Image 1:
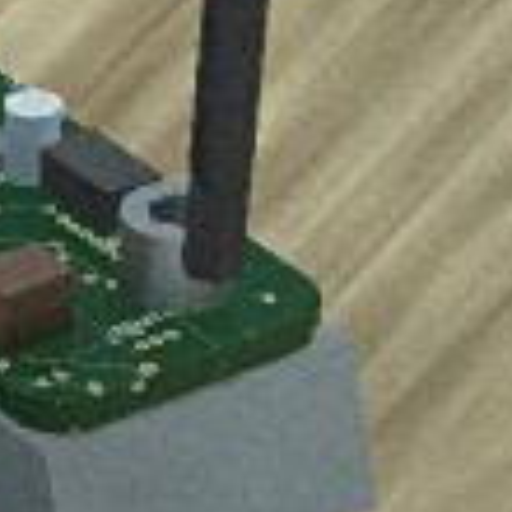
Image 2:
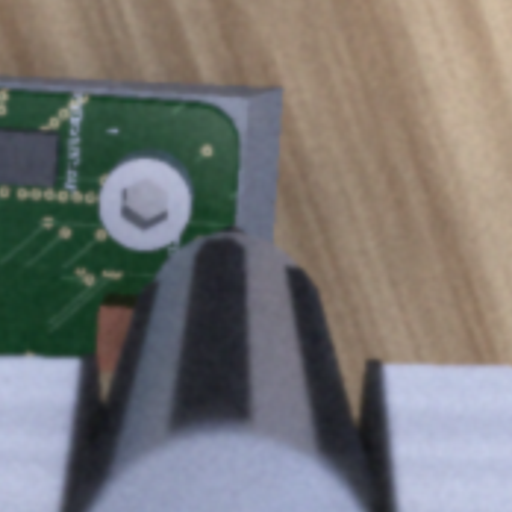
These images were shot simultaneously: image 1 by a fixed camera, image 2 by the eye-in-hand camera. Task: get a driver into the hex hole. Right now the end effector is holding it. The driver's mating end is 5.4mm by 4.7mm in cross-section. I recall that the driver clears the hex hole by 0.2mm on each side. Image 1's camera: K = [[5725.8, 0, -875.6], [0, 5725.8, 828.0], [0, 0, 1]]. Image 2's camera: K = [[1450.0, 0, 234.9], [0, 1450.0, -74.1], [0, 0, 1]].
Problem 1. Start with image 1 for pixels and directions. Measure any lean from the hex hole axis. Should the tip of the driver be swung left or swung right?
It should be swung right.
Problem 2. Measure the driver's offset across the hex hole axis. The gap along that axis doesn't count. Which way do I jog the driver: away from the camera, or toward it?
away
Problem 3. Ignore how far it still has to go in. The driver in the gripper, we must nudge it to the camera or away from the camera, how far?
Away from the camera, 10.3 mm.
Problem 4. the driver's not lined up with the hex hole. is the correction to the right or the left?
to the left
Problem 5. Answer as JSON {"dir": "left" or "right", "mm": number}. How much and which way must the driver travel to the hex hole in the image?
{"dir": "left", "mm": 3.0}
